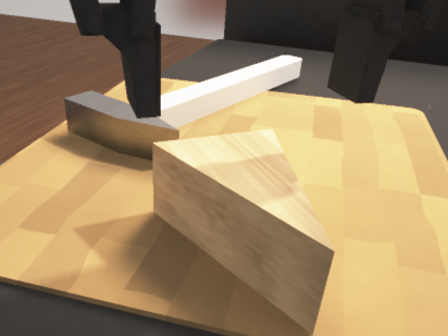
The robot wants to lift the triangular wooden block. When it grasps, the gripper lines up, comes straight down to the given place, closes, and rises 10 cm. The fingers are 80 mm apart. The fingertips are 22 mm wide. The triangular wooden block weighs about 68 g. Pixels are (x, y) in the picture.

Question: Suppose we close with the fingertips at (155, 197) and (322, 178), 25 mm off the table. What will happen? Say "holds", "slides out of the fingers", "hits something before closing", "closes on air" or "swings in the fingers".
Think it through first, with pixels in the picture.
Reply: Way in: clear.
The fingers overlap it by 13 mm from their tips.
Width at the pads: 49 mm
Once gripped, the pads press on it about 20° from head-on.
Weight: about 68 g
Center of mass: (240, 201), 2 mm horizontally from the middle of where it's gripped
The pads can hold that.
Answer: holds
